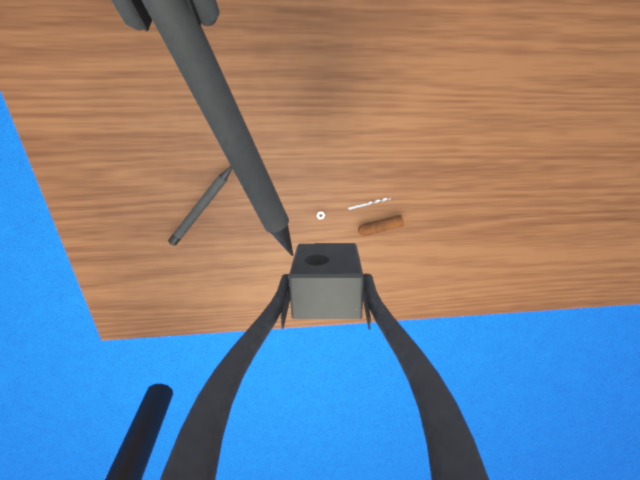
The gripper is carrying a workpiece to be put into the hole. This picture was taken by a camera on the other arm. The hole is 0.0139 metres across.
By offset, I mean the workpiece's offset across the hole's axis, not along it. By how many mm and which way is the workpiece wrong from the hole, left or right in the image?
13.3 mm left
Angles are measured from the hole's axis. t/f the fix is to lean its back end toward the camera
false
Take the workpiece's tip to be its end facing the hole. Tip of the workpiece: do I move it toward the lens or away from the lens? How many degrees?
Toward the lens, 20.2°
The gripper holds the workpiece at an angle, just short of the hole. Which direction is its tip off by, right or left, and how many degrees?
Right, 15.9 degrees
